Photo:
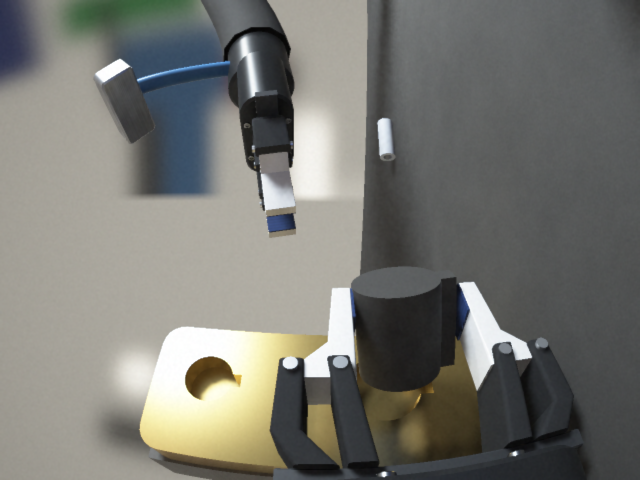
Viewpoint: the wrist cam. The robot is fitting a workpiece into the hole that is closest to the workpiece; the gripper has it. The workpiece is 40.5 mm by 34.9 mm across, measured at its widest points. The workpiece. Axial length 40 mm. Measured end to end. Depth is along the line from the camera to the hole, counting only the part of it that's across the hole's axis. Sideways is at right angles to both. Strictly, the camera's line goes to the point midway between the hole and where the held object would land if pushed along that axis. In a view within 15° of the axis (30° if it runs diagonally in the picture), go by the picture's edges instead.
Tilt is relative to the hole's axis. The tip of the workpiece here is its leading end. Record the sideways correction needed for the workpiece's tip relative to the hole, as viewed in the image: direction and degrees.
Left, 19°
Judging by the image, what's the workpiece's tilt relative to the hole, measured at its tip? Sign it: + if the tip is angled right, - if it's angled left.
19°
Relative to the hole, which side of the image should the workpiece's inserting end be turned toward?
Left
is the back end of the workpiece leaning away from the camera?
yes
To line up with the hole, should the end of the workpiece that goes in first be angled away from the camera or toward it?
away
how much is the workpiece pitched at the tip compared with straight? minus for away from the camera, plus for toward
+24°
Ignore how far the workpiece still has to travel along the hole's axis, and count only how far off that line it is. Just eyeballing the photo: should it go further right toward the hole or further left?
It should go further left.
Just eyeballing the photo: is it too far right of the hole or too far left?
It's too far right.
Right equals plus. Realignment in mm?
-3 mm
